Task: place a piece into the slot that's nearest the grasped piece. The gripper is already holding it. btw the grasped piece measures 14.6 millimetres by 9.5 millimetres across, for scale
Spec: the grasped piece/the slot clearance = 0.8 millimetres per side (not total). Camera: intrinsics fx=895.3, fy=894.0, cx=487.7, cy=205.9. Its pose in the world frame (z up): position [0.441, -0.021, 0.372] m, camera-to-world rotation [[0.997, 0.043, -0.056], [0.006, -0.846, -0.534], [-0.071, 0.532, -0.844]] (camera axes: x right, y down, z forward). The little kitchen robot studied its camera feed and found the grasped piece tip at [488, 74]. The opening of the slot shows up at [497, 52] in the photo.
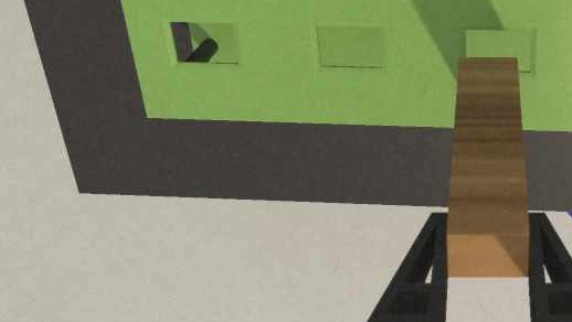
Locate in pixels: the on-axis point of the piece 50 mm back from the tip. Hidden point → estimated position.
[488, 173]

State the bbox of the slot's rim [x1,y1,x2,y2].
[465, 30, 530, 73]

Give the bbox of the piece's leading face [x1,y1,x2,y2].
[458, 57, 517, 91]

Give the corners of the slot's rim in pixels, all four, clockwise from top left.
[465, 30], [530, 32], [529, 73], [465, 72]

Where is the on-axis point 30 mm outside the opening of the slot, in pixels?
[489, 104]

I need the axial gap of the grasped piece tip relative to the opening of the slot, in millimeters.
1.9 mm

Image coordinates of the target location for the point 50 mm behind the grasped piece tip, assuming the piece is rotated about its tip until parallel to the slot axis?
[471, 173]

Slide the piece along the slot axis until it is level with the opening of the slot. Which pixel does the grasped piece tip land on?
[488, 71]

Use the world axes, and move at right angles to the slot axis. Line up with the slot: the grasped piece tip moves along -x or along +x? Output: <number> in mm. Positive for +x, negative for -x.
2.3

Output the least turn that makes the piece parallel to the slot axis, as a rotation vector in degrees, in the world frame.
[0, -4, 0]

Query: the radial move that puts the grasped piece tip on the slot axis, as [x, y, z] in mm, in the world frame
[2.3, 5.3, 0.0]

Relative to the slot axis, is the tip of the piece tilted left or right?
left

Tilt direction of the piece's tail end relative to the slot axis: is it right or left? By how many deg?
right, 4°

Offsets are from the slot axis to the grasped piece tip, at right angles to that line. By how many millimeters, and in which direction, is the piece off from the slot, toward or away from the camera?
5.5 mm away from the camera

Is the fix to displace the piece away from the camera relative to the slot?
No

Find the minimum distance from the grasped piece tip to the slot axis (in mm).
5.7 mm
